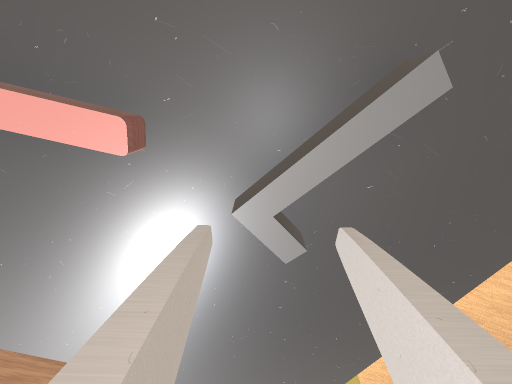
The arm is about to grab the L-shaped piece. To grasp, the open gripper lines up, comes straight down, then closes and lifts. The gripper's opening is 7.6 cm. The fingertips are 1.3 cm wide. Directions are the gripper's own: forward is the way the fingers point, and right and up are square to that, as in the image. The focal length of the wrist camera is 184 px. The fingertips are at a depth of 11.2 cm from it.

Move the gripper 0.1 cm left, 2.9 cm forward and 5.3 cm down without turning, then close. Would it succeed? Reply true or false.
false
